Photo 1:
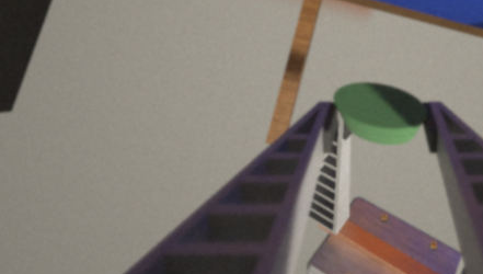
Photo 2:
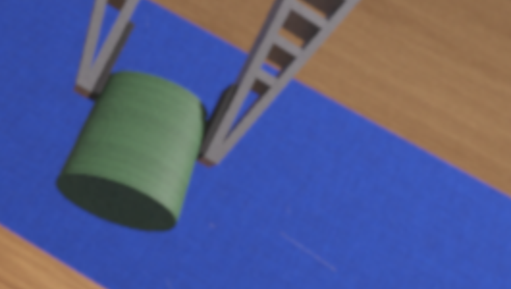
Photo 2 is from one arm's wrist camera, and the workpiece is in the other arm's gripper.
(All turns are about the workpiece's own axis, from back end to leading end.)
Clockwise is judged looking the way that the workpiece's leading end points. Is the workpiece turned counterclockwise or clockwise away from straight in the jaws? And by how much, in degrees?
12° clockwise
